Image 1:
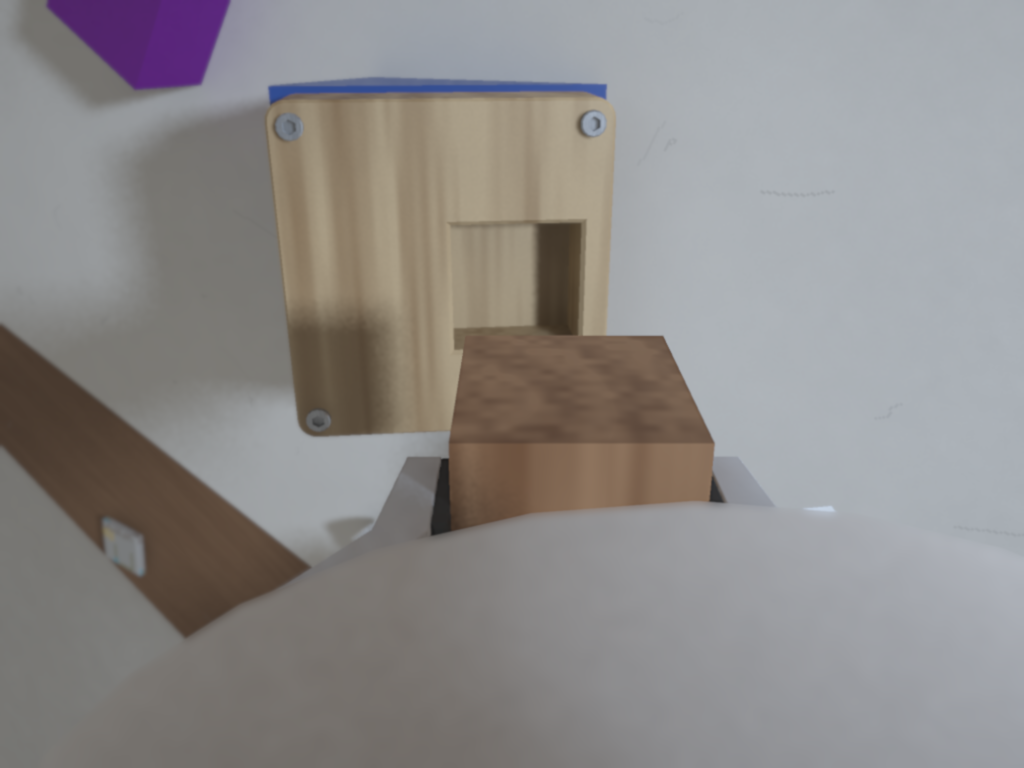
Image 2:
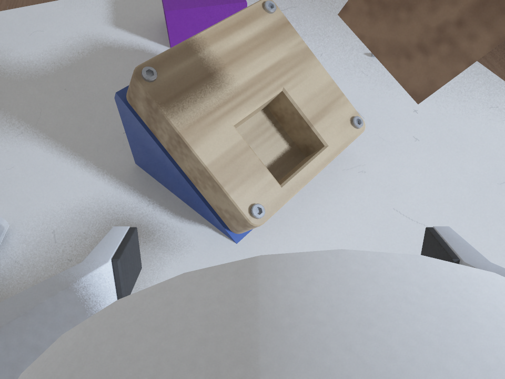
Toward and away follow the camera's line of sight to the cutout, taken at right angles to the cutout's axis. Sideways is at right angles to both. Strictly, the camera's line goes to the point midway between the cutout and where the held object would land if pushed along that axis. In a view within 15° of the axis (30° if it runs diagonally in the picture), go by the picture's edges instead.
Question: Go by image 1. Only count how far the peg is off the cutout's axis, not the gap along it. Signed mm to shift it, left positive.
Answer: -1.0 mm
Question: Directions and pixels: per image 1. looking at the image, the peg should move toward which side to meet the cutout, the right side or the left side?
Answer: the right side
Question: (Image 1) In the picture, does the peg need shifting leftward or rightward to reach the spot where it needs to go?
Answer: It needs shifting rightward.
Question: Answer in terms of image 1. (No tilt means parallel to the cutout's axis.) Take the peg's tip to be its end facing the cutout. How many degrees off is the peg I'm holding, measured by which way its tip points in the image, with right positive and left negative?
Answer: 6°
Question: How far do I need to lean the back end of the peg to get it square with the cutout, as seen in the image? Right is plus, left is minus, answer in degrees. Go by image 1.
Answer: 6°
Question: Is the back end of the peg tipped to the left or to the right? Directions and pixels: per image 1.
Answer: left
